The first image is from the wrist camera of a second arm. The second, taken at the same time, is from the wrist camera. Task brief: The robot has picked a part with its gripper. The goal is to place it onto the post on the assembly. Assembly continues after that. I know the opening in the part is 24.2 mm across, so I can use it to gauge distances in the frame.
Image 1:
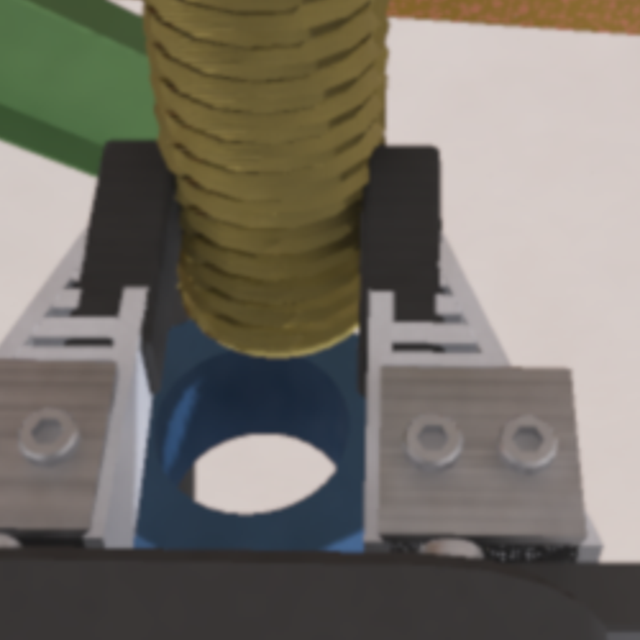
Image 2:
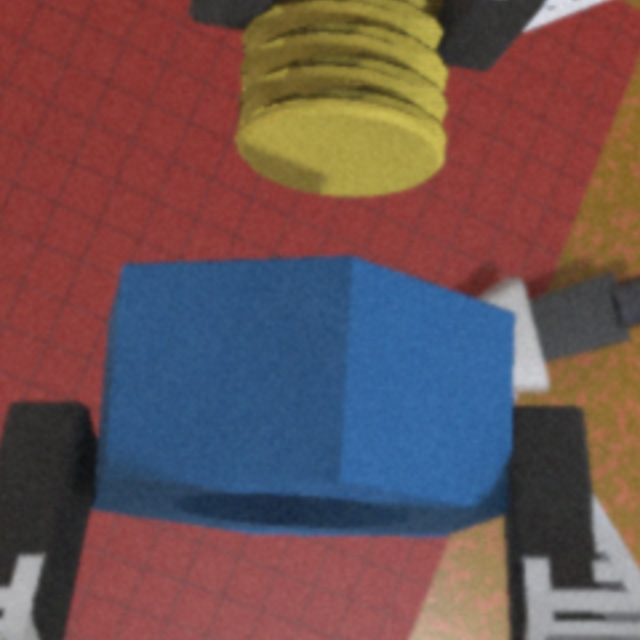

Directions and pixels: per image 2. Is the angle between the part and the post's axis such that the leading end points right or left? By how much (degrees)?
1° right
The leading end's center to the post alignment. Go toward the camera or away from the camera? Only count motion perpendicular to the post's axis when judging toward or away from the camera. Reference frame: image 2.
Away
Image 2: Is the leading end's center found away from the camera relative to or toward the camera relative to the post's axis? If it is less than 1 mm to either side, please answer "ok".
Toward
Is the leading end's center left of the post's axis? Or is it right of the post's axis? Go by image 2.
Left
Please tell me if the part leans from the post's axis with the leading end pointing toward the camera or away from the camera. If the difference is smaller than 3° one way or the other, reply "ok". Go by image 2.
ok
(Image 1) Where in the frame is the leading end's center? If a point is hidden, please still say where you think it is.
x=252, y=426
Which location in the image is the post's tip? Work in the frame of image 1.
x=282, y=282
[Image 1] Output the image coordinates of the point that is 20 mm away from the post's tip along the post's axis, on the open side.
x=288, y=388
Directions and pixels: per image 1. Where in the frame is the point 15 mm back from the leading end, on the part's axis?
x=258, y=489
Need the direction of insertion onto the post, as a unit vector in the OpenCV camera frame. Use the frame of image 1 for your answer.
[0.02, -0.72, -0.69]
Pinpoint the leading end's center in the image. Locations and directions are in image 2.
x=304, y=316
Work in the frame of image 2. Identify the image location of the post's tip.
x=341, y=157
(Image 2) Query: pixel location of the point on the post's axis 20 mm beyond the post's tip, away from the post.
x=332, y=329
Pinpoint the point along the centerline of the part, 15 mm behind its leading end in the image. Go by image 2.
x=295, y=459
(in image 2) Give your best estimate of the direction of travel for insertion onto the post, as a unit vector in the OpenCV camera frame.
[0.03, -0.97, 0.23]
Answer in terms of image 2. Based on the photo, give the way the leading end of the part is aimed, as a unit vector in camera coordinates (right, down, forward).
[0.04, -0.98, 0.20]
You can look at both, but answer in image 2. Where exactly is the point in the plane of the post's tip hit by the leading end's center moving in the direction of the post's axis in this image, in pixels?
x=314, y=132
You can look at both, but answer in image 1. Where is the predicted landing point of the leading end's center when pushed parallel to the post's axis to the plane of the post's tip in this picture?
x=242, y=317
